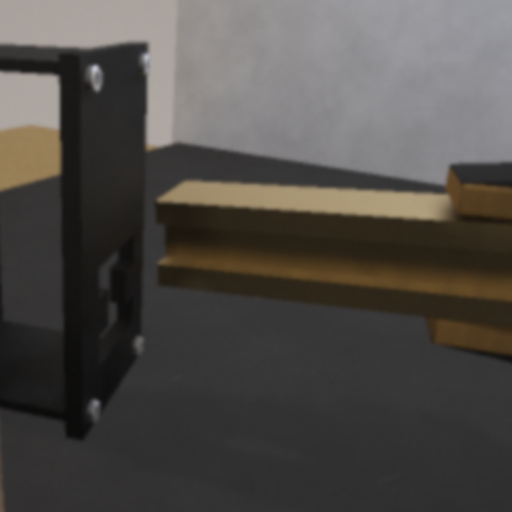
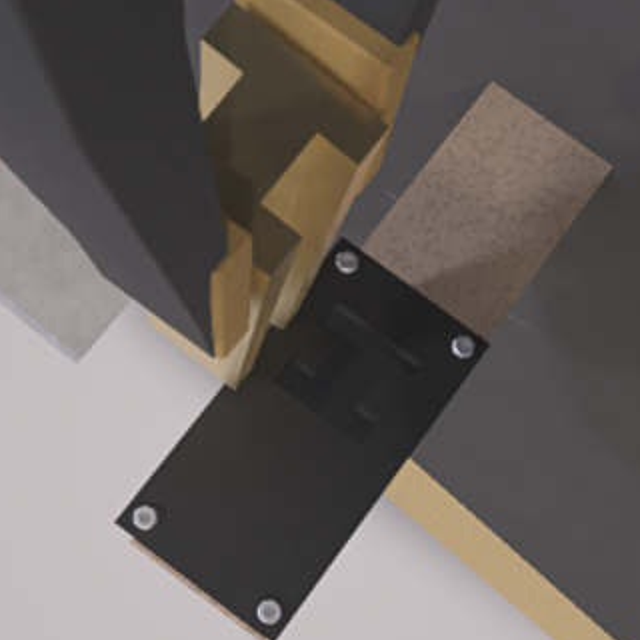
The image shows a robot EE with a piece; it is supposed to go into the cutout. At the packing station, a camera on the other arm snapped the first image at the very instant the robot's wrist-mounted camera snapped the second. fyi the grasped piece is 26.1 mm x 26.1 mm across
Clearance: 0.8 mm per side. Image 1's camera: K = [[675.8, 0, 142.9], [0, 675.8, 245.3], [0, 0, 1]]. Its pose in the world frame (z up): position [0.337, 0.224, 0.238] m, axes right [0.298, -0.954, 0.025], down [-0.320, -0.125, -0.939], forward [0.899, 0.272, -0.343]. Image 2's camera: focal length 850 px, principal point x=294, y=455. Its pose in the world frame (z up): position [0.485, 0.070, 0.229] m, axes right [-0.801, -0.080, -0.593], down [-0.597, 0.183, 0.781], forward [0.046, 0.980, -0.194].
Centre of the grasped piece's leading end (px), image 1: x=172, y=231
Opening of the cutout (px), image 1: x=117, y=297
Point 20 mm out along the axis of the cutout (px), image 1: x=188, y=308
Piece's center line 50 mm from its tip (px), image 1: x=338, y=245
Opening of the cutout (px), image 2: x=348, y=372
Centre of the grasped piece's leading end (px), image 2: x=224, y=317
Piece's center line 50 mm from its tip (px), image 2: x=233, y=257
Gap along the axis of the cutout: 6.4 mm
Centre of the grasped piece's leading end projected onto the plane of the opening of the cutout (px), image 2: x=224, y=325
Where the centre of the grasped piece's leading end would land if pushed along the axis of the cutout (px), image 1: x=152, y=229

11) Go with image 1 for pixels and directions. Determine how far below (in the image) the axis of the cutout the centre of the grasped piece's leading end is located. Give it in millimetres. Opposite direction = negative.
-21.1

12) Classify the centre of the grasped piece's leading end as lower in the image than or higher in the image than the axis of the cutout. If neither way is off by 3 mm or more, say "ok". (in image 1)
Higher

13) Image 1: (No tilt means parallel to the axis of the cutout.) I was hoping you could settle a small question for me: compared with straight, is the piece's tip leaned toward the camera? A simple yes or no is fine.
No

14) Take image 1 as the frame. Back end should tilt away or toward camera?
away

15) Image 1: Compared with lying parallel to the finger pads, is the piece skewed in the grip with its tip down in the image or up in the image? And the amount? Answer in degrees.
Down, 4°

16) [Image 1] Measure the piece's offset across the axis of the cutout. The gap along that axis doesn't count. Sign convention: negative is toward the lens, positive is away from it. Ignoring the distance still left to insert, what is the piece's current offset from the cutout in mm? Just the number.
26.3

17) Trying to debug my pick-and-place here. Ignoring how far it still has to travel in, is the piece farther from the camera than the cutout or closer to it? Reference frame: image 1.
Farther

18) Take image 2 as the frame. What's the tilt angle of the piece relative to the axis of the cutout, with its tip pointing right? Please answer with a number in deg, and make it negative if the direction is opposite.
-3

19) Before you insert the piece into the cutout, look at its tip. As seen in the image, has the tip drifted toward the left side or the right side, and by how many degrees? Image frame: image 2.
The left side, 3 degrees
